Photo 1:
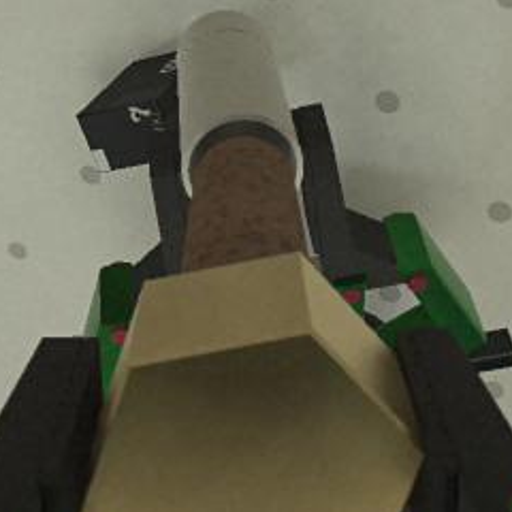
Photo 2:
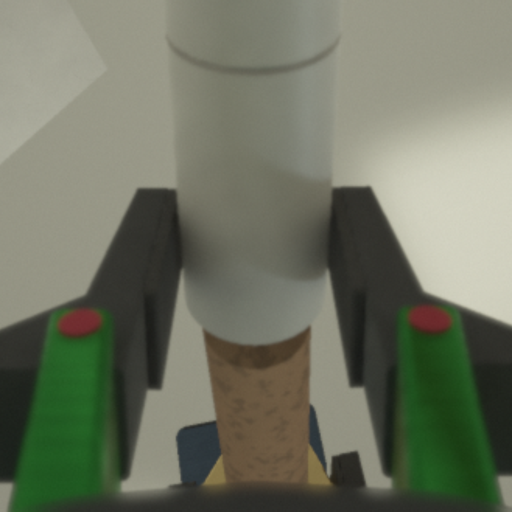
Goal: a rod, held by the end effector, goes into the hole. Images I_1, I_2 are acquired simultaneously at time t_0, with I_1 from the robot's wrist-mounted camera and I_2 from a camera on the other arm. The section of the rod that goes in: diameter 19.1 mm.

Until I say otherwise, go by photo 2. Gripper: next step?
Tilt the rod's back end 11 deg toward the viewer, pivoting on its leading end. Then guide it straight in.
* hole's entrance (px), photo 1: (242, 169)
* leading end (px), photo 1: (244, 185)
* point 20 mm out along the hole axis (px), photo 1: (250, 219)
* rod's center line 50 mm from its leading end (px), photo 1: (246, 285)
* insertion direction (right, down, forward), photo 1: [-0.08, -0.44, 0.90]
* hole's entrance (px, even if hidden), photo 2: (255, 287)
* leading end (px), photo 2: (256, 317)
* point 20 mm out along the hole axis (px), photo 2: (255, 366)
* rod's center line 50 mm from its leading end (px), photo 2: (264, 441)
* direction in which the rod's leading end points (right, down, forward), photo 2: [-0.03, -0.75, -0.66]
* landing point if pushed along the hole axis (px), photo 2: (256, 284)
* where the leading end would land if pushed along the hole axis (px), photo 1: (241, 167)
